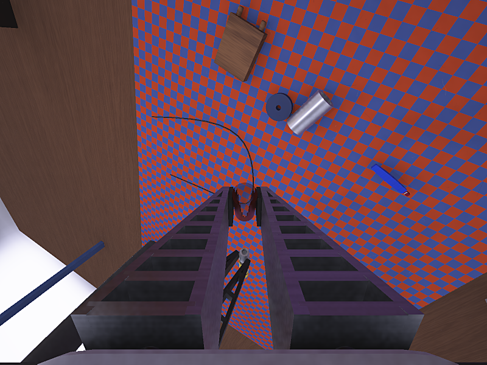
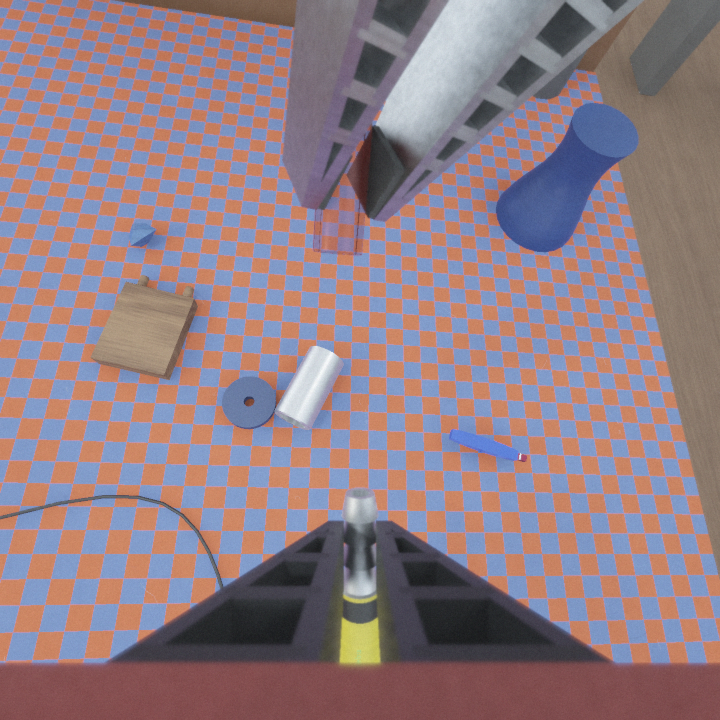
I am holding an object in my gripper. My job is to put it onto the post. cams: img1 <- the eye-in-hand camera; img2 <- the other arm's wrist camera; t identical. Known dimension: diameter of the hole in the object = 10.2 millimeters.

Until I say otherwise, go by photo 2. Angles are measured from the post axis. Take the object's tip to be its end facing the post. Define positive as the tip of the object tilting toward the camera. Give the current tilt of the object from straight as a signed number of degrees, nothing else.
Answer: -7
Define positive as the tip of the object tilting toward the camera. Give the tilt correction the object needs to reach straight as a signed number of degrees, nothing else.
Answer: 7
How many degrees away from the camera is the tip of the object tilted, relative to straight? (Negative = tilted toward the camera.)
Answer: 7°
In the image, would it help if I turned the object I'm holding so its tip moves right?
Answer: Yes
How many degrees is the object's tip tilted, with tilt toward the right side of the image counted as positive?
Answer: -4°
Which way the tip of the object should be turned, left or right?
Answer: It should be turned to the right.
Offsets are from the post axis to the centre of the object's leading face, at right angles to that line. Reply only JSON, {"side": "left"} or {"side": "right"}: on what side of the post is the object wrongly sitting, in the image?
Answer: {"side": "left"}
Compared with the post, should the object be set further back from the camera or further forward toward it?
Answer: Further forward
